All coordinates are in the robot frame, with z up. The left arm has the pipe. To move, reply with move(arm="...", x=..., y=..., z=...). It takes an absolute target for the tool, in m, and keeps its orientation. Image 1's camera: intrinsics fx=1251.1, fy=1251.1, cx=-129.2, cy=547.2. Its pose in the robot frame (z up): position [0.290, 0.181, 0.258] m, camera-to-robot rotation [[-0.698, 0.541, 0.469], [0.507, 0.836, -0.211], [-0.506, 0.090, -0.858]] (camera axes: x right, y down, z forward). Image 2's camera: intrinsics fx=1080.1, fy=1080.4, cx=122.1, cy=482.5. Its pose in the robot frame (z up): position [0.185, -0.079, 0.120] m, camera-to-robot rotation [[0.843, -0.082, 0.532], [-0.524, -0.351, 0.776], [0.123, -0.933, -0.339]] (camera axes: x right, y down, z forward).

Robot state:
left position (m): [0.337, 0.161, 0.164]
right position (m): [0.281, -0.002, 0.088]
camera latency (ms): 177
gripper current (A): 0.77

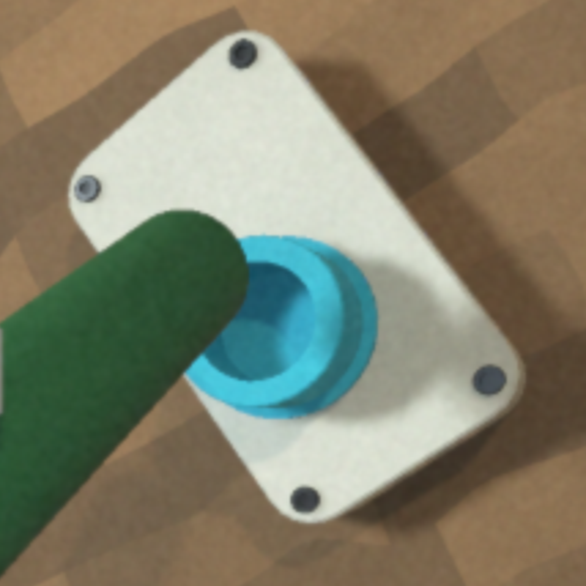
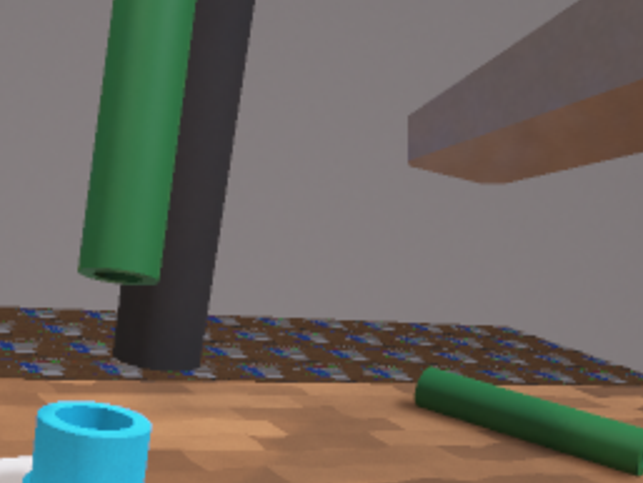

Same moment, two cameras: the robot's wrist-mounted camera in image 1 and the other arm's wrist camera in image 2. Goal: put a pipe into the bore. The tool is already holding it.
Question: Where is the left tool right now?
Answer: [0.337, 0.161, 0.164]
